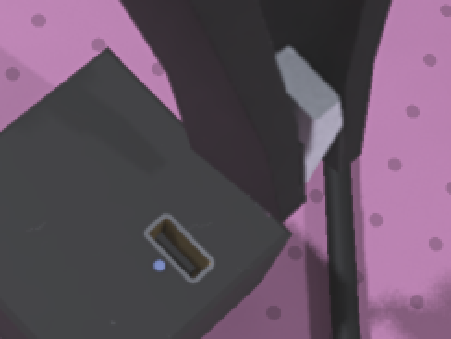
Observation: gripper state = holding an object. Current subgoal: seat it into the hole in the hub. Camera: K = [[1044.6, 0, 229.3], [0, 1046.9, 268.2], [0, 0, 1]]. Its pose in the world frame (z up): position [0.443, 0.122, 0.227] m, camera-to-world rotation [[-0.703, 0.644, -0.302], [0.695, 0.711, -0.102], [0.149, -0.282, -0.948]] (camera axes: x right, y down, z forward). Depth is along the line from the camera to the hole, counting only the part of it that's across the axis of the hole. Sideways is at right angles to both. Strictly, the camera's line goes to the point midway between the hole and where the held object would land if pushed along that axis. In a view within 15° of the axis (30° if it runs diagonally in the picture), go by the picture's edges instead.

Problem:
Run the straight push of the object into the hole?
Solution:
Not yet. Shift the object 8.2 mm left and 10.1 mm towards the camera. Then push it straight in.
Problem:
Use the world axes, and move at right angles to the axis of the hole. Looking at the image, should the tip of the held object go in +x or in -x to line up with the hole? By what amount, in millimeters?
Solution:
12.6 mm +x
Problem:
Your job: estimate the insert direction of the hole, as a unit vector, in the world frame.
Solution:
[0.00, 0.00, -1.00]
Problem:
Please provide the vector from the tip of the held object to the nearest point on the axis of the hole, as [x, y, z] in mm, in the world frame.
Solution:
[12.6, -3.3, 0.0]
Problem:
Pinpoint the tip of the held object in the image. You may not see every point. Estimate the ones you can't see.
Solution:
[253, 185]
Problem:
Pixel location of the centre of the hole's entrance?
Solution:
[179, 248]
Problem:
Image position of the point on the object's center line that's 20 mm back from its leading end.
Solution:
[274, 140]
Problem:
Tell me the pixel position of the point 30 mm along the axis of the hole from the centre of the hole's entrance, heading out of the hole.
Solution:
[198, 193]
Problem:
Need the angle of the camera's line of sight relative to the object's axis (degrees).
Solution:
23
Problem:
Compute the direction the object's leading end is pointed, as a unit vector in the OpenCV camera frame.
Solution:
[-0.15, 0.28, 0.95]
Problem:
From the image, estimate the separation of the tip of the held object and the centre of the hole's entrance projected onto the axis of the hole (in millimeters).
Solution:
18.1
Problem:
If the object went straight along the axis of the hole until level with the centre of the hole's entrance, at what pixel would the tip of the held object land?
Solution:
[237, 218]
